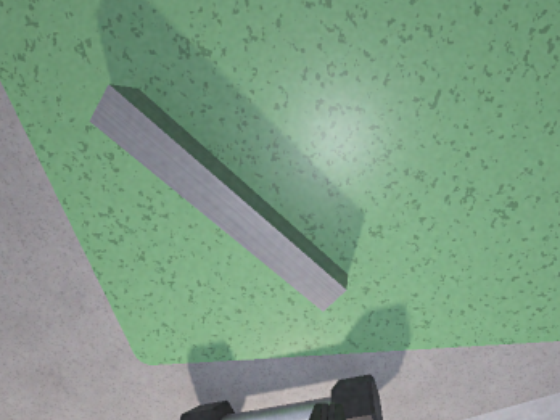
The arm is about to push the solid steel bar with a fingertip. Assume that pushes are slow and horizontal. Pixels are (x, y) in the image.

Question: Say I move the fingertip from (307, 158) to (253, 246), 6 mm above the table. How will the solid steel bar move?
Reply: It slides, and turns clockwise by about 25° (seen from above).
